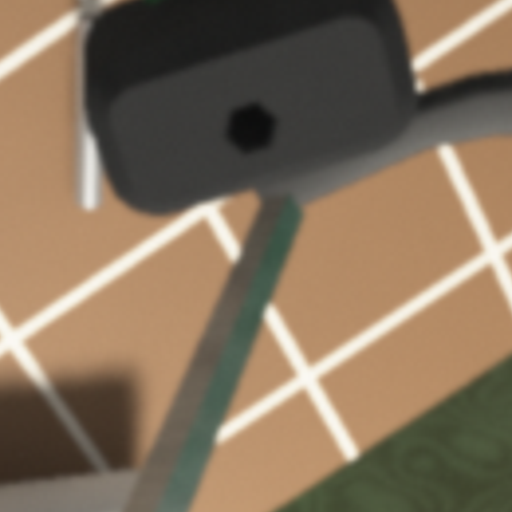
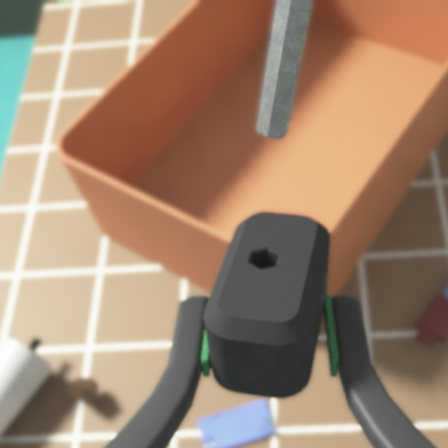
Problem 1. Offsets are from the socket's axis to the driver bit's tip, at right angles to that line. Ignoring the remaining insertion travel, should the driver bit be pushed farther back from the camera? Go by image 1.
Yes.
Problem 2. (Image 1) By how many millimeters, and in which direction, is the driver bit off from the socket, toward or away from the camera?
2 mm toward the camera
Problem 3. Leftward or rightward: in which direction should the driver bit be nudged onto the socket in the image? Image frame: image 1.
Leftward
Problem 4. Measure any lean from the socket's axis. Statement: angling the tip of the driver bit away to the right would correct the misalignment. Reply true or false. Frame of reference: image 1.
false
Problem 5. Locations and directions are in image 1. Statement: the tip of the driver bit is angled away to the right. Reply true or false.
true
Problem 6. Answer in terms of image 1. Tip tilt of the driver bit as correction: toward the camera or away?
As correction, the tip should be tilted 8° toward the camera.
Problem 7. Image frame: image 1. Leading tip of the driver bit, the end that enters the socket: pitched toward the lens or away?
Away
